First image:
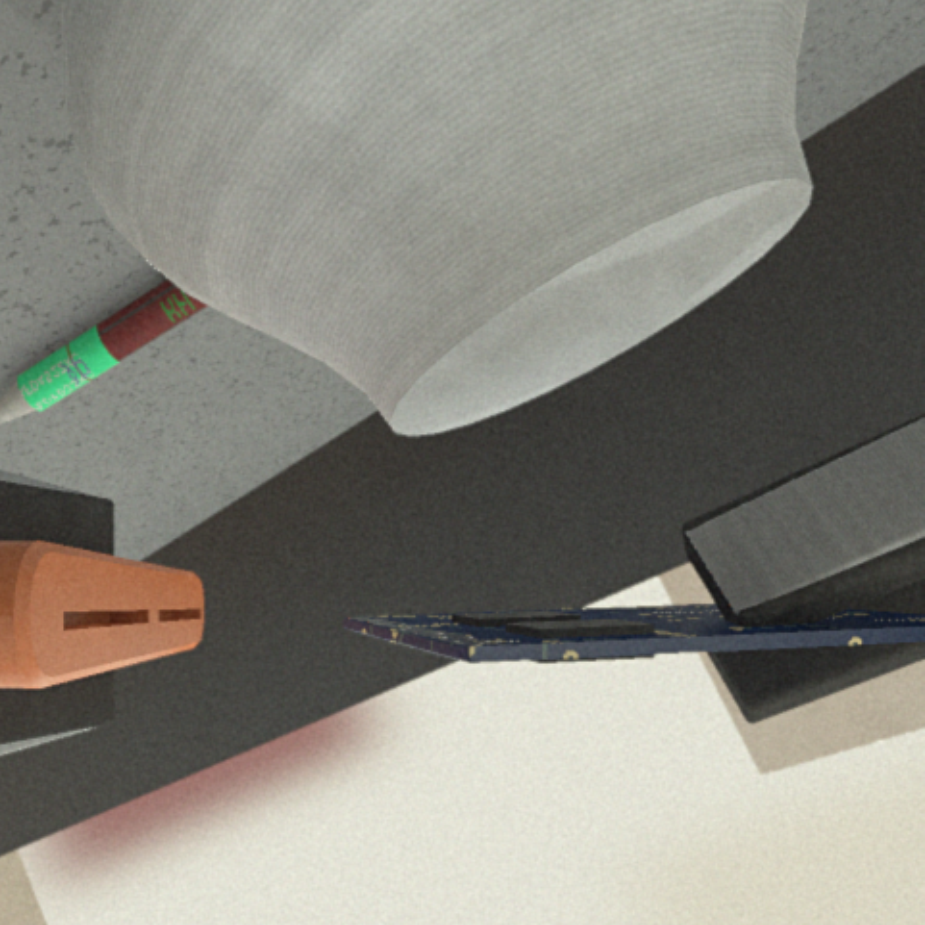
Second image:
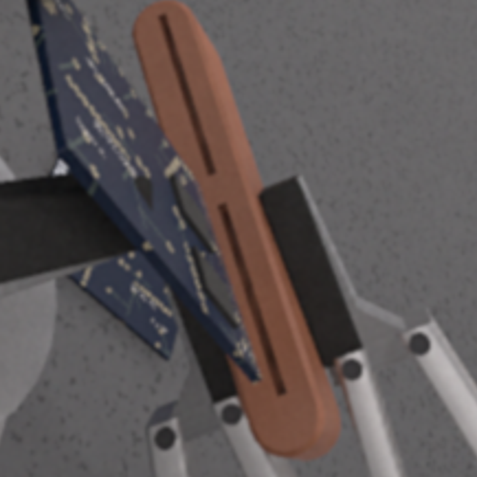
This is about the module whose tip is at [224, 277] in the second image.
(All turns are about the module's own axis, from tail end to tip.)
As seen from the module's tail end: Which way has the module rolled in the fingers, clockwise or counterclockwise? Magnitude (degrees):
Counterclockwise, 31.6°
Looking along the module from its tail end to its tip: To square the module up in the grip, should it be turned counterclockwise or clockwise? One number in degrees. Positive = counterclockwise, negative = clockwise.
-31.6
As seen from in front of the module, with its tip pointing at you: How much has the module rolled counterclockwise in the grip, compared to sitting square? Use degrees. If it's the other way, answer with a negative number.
-31.6
